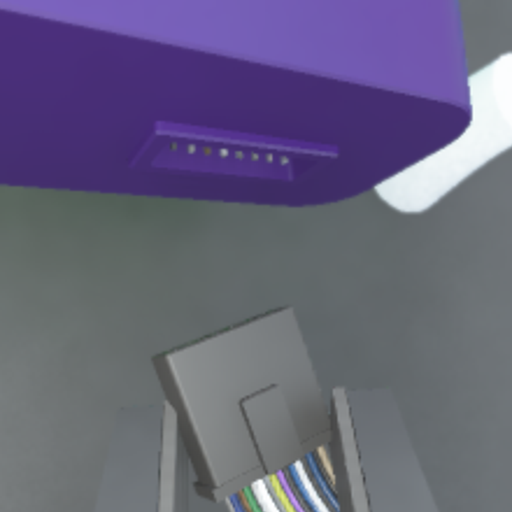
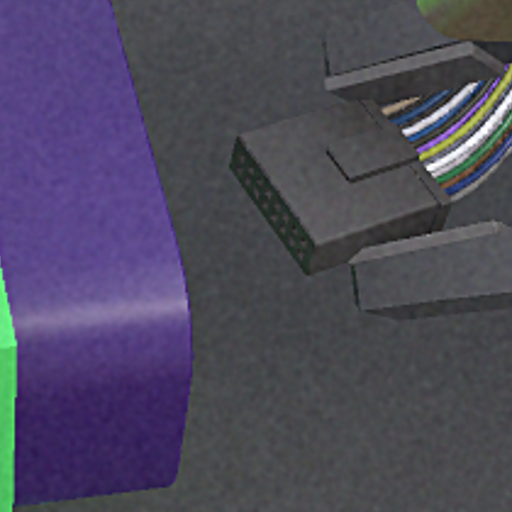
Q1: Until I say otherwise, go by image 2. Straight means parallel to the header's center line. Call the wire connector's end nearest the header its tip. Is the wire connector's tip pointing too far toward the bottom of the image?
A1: Yes

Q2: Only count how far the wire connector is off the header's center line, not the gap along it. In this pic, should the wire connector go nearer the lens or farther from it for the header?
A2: Nearer

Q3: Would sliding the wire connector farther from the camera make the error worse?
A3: Yes

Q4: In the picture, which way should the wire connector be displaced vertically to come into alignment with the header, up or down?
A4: Up

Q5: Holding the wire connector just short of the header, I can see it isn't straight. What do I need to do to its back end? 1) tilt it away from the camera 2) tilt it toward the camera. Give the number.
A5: 2

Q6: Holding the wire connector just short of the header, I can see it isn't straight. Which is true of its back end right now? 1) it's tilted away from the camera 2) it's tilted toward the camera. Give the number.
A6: 1
